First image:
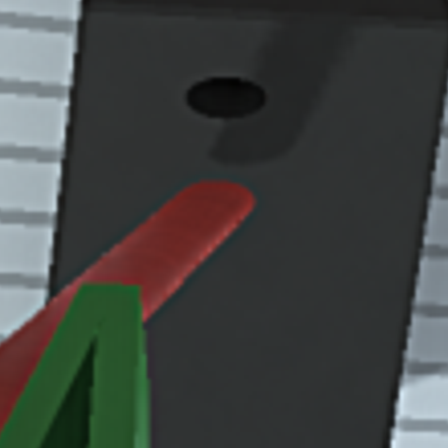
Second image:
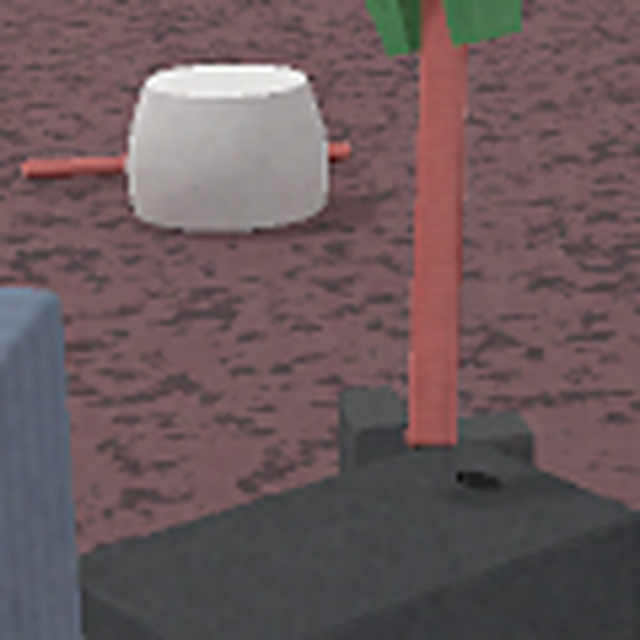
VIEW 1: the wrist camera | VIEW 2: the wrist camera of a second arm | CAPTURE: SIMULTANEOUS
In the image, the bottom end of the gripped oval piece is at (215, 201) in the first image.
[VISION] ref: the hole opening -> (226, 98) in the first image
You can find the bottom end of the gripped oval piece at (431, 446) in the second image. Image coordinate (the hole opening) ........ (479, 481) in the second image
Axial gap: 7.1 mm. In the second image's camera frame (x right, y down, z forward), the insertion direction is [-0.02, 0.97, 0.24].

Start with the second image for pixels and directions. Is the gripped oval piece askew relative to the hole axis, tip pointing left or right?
Left
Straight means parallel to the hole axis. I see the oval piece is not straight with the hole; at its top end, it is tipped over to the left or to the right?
It is tipped to the right.
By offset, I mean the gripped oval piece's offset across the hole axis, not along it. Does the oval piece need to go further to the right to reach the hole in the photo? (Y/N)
Y
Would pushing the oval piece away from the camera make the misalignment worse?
No
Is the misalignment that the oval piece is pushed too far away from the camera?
No
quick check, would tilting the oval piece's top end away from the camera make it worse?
yes
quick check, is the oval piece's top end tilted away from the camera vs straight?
yes
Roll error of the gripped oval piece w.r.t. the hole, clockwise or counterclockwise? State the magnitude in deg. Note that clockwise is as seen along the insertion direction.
8° counterclockwise
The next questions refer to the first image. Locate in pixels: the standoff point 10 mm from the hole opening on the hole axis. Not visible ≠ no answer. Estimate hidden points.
(227, 145)
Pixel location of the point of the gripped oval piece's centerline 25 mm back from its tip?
(147, 264)
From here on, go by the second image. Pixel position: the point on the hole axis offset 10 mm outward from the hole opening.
(478, 411)
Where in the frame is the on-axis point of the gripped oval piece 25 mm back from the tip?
(437, 259)
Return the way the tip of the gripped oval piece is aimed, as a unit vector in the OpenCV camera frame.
[-0.01, 0.99, -0.16]
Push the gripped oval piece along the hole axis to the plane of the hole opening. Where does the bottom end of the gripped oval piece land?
(431, 496)
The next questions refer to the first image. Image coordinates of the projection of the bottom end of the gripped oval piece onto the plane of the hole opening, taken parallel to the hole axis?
(214, 166)
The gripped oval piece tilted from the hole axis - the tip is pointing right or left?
Right
